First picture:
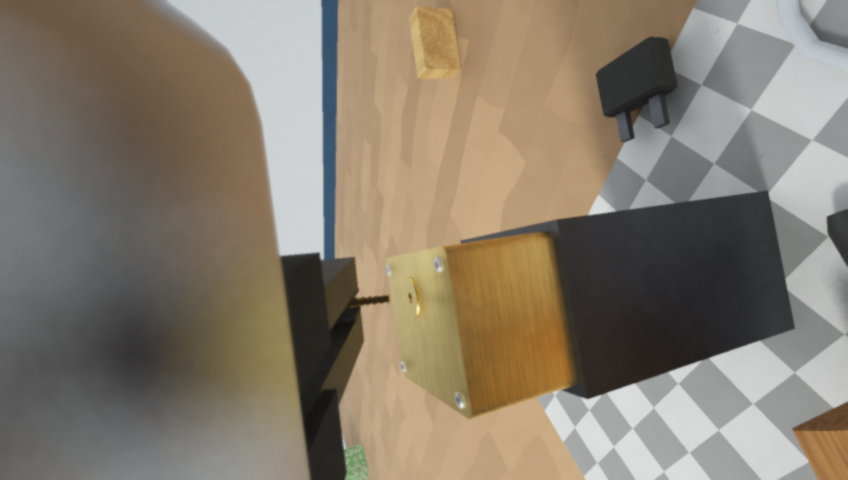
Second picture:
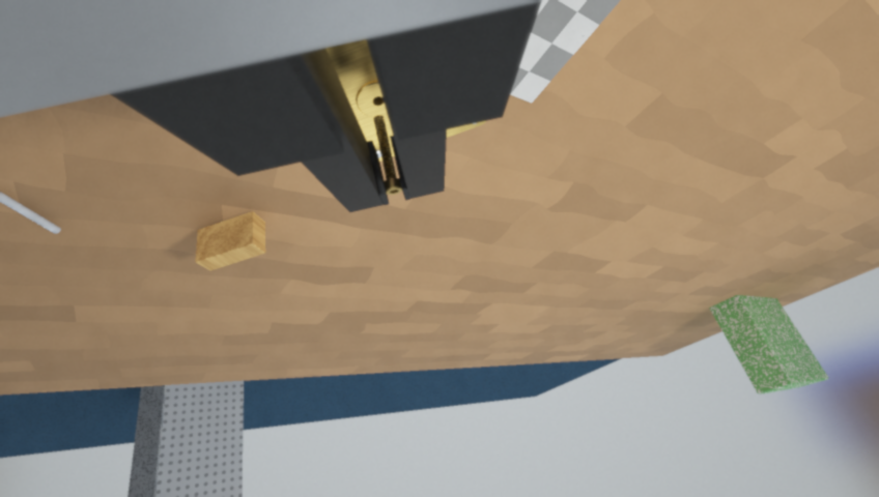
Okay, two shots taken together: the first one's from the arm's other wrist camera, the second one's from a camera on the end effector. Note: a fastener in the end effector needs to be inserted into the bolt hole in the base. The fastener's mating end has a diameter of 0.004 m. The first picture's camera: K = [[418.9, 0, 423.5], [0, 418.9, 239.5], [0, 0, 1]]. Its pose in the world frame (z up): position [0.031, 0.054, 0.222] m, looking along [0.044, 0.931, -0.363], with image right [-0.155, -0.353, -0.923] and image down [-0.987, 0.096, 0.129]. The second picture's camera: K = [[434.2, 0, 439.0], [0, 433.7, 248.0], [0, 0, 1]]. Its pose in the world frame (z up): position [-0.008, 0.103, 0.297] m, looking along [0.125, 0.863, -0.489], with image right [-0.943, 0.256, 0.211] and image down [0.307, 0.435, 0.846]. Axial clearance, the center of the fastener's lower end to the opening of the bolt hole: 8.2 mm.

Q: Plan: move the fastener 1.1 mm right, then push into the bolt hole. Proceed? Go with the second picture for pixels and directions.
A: No. Tilt the fastener's rear end 17° closer to the camera, pivoting on its tip. Then make that move, and push it straight in.
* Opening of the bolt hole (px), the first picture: (410, 297)
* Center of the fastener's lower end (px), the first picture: (390, 298)
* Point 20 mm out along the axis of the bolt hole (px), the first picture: (360, 307)
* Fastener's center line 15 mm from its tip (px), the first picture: (350, 302)
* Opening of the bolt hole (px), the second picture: (378, 101)
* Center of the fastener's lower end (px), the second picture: (378, 117)
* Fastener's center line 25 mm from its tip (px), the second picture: (392, 182)
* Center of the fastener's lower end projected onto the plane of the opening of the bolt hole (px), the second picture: (375, 101)
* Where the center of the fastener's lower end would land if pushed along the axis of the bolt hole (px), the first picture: (410, 294)
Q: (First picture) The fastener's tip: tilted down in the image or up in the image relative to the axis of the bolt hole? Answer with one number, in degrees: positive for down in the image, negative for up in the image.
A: 5
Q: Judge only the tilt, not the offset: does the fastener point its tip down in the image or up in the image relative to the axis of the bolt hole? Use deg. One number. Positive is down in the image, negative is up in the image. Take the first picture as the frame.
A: 5
